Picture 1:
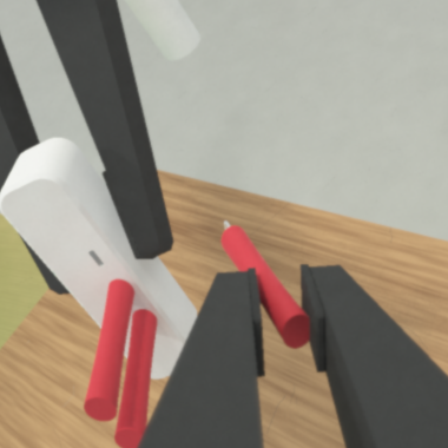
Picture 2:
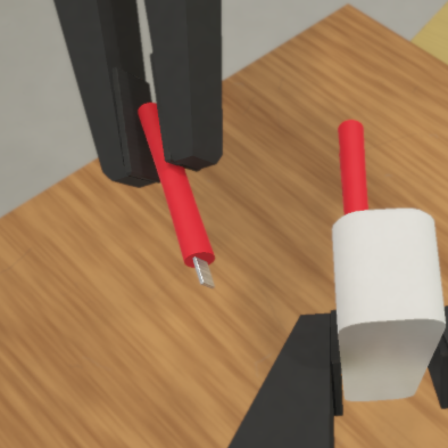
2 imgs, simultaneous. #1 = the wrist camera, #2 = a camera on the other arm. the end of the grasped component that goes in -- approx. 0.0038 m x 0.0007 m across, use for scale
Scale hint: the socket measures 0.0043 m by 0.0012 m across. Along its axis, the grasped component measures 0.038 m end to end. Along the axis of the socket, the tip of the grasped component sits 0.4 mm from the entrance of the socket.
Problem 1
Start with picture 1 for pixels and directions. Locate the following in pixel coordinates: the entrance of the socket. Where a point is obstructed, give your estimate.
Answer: [96, 258]
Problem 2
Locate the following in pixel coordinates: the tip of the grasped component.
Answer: [226, 229]
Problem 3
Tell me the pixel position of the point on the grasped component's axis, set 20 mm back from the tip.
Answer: [259, 276]
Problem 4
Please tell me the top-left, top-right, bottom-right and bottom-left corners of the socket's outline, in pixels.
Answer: [87, 252], [92, 249], [105, 265], [100, 267]
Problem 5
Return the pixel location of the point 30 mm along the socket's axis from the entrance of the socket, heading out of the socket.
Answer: [71, 363]
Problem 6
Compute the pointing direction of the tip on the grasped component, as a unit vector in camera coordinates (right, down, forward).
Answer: [-0.35, -0.44, 0.83]
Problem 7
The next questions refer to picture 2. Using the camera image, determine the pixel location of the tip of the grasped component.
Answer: [208, 285]
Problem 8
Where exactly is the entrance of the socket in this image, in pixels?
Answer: [361, 266]
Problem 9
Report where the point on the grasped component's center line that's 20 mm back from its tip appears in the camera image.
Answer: [177, 190]
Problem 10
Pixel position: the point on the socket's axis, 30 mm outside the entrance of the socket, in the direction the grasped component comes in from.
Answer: [351, 113]
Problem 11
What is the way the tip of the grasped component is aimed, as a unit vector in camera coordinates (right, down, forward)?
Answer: [0.36, 0.87, -0.32]
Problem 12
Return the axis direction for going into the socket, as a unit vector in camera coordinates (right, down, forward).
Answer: [0.07, 0.94, -0.34]
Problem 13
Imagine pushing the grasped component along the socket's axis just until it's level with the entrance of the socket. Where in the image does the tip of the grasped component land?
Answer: [207, 287]
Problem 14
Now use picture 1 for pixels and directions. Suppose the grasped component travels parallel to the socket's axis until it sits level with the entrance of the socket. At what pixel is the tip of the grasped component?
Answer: [226, 228]
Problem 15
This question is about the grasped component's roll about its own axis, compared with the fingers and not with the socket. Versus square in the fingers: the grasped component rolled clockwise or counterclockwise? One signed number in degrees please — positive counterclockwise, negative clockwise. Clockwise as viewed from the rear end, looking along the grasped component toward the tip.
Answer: 5
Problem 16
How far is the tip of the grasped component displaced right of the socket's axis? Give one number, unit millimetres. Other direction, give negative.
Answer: 25.0
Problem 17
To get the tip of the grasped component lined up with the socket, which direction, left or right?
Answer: left
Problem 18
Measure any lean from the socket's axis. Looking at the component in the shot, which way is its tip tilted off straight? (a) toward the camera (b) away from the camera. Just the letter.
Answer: b
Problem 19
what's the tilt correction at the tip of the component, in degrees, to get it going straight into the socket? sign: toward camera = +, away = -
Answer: +10°
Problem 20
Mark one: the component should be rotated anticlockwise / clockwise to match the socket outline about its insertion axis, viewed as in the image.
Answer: anticlockwise
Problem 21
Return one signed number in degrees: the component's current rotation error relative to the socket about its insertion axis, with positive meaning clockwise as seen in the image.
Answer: 20
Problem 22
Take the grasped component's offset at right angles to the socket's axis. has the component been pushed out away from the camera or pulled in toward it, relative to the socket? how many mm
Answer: pulled in toward the camera, 10.9 mm
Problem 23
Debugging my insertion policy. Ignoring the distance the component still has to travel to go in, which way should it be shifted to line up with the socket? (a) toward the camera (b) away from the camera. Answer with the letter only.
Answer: b
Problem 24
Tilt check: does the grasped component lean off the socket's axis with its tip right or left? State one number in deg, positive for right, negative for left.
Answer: -14
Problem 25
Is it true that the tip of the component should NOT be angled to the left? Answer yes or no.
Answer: yes
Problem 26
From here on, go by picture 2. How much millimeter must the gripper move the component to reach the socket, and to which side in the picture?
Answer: 25.9 mm to the right
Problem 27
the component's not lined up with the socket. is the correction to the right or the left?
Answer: to the right
